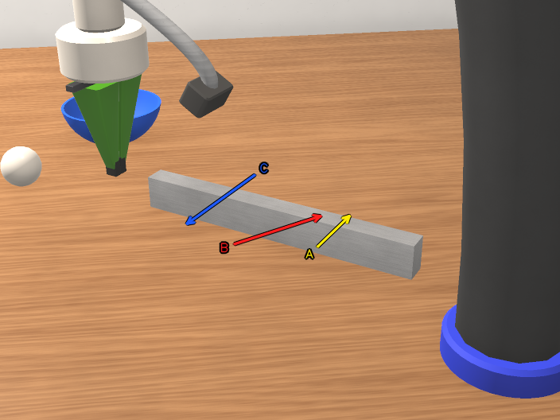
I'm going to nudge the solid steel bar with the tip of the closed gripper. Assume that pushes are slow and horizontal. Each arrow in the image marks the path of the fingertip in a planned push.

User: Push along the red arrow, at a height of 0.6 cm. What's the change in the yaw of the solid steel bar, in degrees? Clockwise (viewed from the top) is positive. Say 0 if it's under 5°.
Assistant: 0
